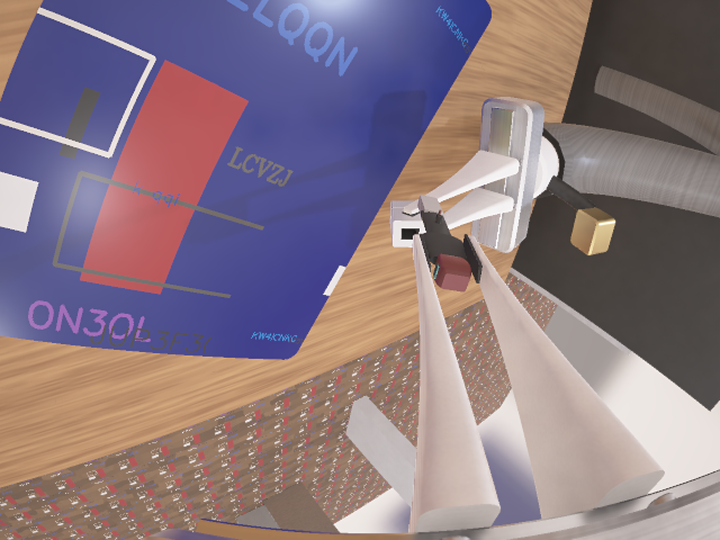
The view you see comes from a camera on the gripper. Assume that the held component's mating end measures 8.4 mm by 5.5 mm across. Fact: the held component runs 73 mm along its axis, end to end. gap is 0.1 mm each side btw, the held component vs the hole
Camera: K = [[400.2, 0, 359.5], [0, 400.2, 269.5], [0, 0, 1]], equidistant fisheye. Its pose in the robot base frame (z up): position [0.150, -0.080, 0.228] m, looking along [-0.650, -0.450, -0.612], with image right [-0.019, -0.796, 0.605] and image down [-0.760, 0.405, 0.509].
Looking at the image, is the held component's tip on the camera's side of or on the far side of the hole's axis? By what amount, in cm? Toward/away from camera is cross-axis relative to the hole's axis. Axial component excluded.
Camera's side, 1.75 cm
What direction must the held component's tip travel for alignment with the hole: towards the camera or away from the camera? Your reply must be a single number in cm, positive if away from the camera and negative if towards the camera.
1.75
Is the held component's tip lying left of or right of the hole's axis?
Right
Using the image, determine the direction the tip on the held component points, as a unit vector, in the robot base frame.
[-0.17, -0.61, -0.77]
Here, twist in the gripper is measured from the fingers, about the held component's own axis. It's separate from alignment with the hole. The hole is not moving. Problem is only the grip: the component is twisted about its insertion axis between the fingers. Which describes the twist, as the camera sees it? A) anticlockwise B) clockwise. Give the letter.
B
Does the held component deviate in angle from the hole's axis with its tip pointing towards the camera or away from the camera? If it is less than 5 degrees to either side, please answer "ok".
ok
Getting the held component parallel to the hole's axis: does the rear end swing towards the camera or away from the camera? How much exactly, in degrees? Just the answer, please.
0 degrees
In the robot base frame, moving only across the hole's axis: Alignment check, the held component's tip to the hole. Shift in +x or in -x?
-x
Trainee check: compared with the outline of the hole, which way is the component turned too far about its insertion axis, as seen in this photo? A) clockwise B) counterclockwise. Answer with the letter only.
A
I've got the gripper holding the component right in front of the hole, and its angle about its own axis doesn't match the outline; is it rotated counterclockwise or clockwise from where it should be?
It's rotated 10° clockwise from where it should be.
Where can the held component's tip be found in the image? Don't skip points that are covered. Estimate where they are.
(426, 200)
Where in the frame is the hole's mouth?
(410, 234)
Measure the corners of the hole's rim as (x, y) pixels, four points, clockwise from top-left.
(401, 228), (418, 229), (418, 239), (401, 239)
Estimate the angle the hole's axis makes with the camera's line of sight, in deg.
26 degrees
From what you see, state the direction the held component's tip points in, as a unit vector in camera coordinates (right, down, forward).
[0.02, -0.51, 0.86]
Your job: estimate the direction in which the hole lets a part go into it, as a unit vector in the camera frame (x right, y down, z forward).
[0.02, -0.51, 0.86]
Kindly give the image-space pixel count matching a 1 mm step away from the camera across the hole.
1.7
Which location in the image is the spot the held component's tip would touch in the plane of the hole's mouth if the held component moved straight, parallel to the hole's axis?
(425, 196)
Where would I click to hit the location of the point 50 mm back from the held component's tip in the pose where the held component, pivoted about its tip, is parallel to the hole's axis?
(444, 249)
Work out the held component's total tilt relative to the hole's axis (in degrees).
0 degrees
